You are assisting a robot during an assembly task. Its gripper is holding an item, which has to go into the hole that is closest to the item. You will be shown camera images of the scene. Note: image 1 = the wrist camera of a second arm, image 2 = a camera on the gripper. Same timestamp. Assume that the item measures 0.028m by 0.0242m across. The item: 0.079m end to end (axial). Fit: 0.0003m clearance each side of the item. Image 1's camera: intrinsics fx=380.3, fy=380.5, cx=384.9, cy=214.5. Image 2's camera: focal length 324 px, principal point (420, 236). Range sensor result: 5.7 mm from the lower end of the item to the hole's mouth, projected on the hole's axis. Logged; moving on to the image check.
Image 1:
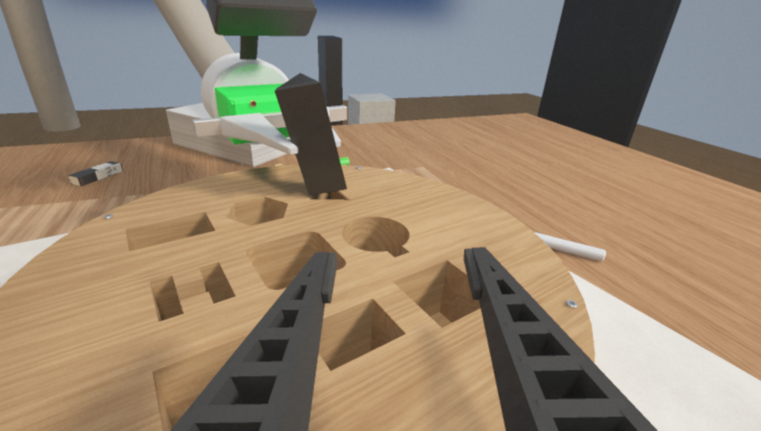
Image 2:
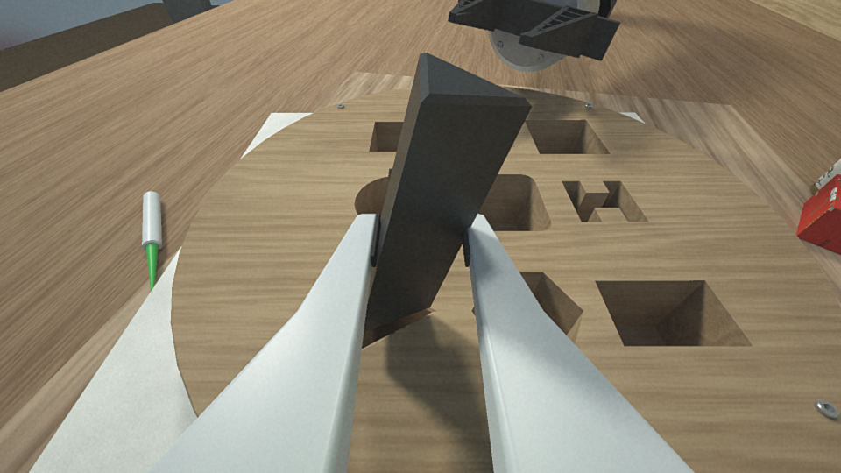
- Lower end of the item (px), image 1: (328, 187)
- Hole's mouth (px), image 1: (329, 194)
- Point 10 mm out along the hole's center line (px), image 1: (328, 181)
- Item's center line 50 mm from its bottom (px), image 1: (310, 124)
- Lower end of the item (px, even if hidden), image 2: (386, 303)
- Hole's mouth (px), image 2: (387, 311)
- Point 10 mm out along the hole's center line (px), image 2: (385, 296)
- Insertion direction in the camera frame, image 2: [0.00, 0.69, 0.73]
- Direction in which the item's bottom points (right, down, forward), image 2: [-0.26, 0.69, 0.67]
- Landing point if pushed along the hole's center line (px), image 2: (387, 311)
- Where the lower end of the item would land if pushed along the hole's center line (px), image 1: (329, 194)
